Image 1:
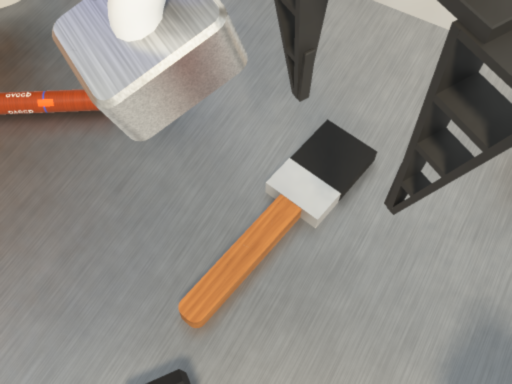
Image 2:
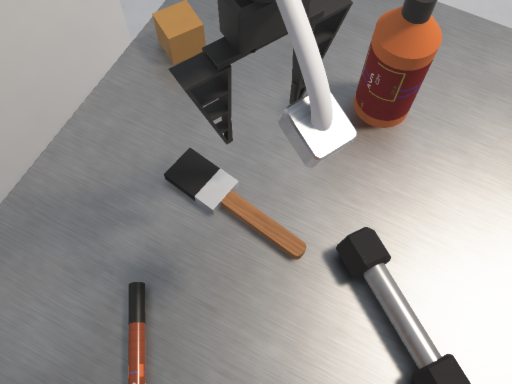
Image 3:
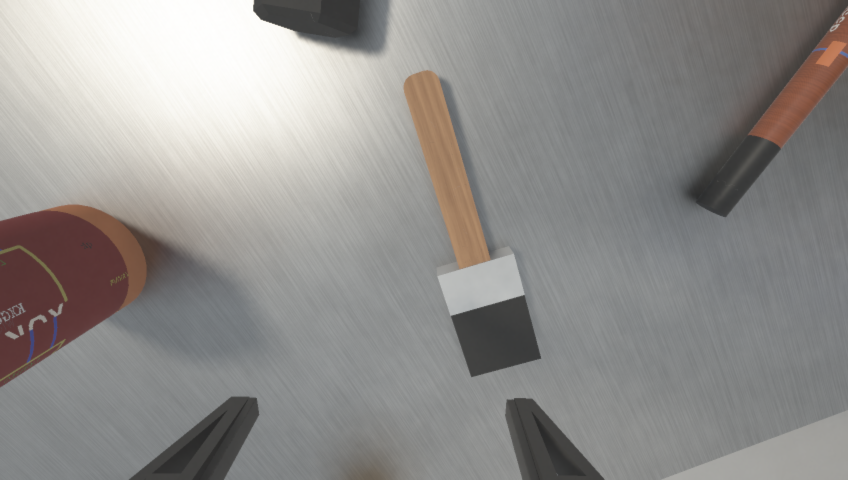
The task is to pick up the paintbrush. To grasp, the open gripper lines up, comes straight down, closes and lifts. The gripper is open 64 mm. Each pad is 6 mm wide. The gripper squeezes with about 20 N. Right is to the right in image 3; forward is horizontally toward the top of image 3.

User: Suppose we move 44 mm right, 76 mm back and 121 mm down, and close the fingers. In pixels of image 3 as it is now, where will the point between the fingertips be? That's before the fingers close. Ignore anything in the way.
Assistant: (477, 368)

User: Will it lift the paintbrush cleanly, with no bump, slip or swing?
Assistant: No.

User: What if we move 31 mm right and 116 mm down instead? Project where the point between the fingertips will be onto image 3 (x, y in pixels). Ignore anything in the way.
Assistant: (460, 254)

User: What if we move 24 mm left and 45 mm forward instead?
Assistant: (267, 241)

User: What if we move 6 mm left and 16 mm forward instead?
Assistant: (354, 353)

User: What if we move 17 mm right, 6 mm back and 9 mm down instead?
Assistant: (445, 401)

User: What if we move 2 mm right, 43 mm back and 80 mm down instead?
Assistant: (405, 362)

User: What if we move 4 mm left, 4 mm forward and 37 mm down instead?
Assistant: (380, 320)
